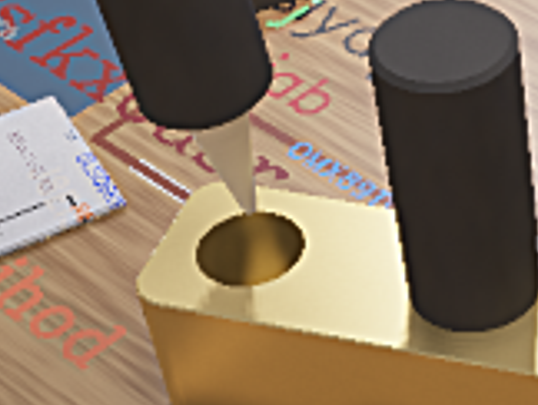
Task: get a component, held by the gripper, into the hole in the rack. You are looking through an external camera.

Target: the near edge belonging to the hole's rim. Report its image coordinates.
x=259, y=285
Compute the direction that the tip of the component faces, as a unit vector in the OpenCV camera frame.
[0.12, 0.70, 0.70]
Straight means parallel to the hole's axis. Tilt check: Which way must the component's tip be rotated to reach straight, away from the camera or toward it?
The tip must be rotated 3° away from the camera.
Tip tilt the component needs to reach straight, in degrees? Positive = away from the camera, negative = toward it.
+3°
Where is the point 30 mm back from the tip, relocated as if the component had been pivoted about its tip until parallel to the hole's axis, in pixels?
x=213, y=53
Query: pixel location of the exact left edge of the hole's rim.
x=195, y=260
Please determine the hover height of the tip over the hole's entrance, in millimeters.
3 mm
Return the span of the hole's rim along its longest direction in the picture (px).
111 px
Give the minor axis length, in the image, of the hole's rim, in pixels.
73 px
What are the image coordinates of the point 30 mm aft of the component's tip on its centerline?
x=193, y=51
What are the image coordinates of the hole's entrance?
x=250, y=248
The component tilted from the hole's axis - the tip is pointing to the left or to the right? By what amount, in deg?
Right, 5°
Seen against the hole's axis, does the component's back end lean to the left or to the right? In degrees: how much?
Left, 5°
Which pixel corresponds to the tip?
x=250, y=209
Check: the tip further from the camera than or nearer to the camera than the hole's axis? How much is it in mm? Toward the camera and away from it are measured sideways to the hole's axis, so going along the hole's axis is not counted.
Further, 5 mm
